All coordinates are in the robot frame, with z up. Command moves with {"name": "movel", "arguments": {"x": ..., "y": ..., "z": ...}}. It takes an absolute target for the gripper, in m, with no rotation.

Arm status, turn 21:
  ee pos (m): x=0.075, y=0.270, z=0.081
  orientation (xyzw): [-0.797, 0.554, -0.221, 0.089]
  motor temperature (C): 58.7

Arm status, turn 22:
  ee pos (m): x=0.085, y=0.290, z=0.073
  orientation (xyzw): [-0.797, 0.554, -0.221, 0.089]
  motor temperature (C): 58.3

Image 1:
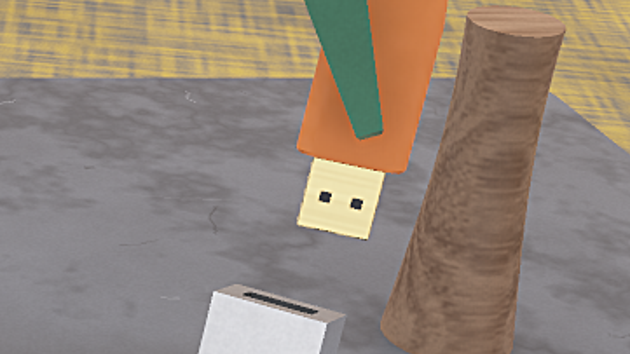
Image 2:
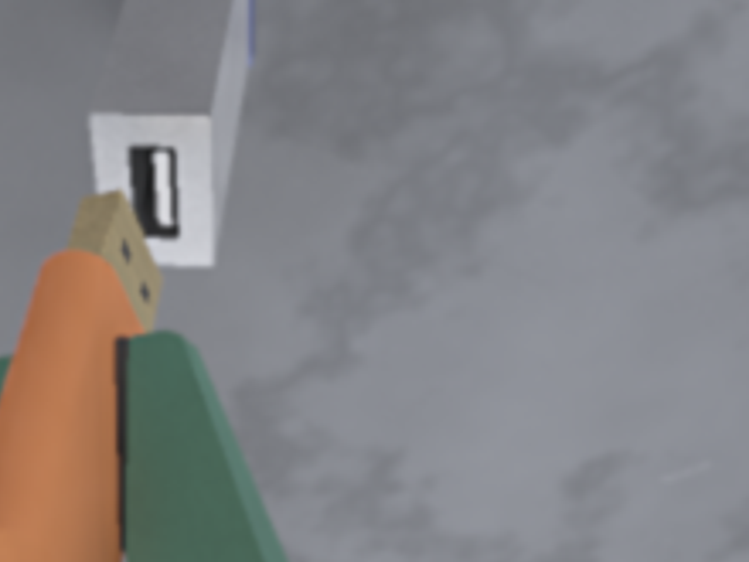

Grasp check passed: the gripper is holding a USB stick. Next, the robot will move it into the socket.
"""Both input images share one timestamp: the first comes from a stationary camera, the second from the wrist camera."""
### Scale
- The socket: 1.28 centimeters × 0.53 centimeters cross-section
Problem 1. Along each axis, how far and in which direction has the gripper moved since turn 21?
x=0.010, y=0.020, z=-0.008

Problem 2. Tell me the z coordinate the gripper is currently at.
0.073
